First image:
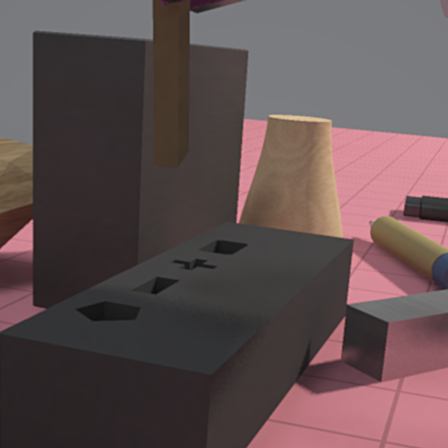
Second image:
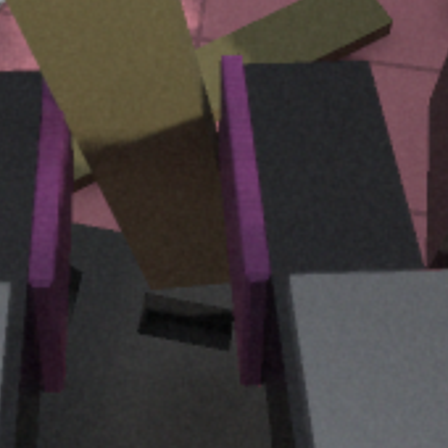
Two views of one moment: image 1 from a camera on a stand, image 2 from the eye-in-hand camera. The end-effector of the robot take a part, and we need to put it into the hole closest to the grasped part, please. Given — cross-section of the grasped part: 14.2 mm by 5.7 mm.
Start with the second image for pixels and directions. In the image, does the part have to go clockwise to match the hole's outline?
Yes.

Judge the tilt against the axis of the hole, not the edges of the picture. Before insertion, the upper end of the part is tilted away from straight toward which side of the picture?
Left

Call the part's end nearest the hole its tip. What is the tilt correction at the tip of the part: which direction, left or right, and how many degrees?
Left, 9°

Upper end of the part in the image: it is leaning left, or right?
left

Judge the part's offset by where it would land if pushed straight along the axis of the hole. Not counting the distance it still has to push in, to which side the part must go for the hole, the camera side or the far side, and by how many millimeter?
To the far side, 2 mm.

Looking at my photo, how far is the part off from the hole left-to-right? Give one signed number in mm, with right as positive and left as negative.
+2 mm

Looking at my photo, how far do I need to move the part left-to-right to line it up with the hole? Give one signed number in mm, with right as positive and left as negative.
-2 mm

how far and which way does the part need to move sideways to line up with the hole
2 mm left
